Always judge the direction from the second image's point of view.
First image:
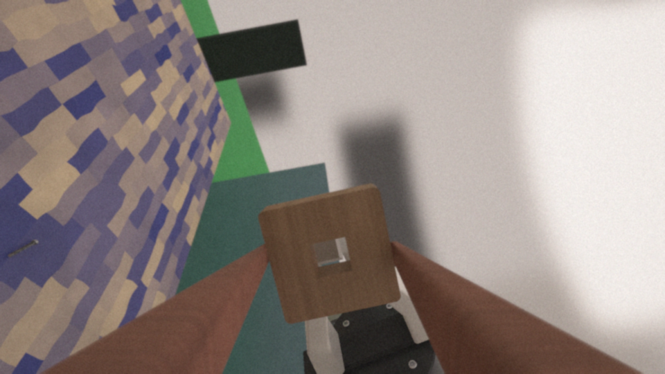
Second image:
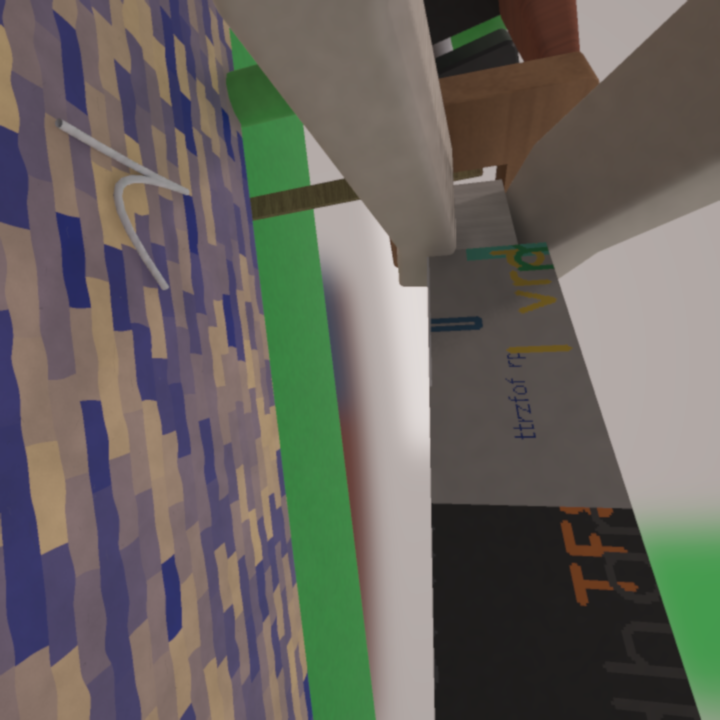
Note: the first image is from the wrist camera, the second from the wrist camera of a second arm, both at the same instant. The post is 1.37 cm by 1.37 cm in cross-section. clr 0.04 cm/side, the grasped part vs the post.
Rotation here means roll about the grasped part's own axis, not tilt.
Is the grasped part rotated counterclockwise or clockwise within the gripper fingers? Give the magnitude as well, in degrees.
clockwise, 12°

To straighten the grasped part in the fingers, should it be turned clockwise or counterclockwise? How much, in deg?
counterclockwise, 12°
